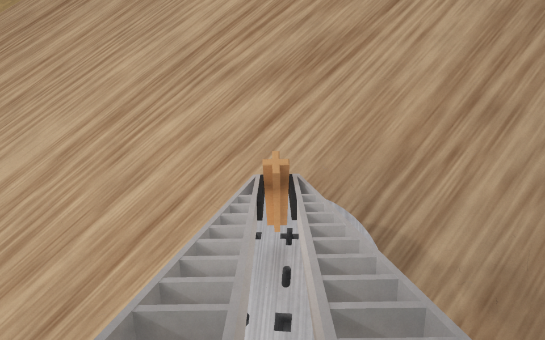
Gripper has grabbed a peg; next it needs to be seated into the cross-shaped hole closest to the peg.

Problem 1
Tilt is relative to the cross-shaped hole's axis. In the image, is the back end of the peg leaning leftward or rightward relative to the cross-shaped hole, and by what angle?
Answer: Rightward, 8°
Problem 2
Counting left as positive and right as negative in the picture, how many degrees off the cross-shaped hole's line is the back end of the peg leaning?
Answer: -8°
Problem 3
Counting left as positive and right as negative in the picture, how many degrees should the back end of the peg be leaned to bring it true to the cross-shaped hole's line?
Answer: 8°
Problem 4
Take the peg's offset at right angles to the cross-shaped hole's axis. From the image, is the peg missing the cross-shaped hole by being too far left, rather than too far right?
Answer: Yes
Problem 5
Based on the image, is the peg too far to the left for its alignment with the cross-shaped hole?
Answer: Yes
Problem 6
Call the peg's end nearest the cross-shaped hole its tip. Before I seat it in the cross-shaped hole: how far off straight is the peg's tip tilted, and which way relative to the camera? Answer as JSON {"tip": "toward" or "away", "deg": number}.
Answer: {"tip": "away", "deg": 4}
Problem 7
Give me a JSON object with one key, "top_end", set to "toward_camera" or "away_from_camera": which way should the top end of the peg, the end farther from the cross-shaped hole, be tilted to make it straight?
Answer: {"top_end": "away_from_camera"}
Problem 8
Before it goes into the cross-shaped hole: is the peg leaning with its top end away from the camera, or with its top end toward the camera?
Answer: toward
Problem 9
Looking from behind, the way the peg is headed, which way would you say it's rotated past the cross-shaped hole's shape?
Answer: Counterclockwise.
